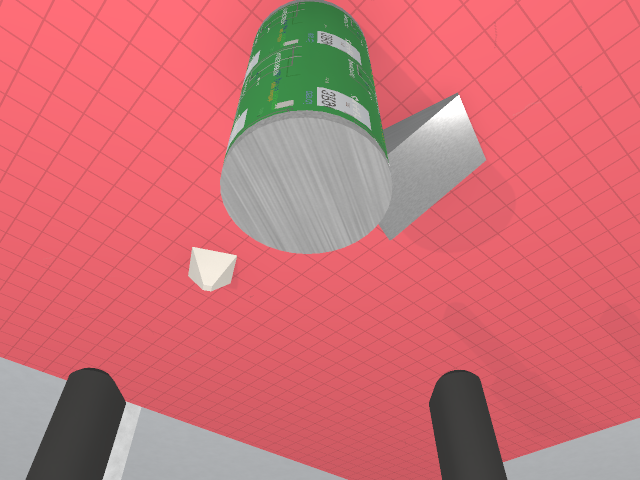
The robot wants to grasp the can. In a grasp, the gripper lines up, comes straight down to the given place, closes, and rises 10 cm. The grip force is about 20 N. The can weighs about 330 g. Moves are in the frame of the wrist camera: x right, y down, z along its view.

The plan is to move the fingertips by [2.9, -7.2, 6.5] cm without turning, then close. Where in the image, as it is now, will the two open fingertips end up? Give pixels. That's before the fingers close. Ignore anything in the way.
[258, 164] and [465, 167]

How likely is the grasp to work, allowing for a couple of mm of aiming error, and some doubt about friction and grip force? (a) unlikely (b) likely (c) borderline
a
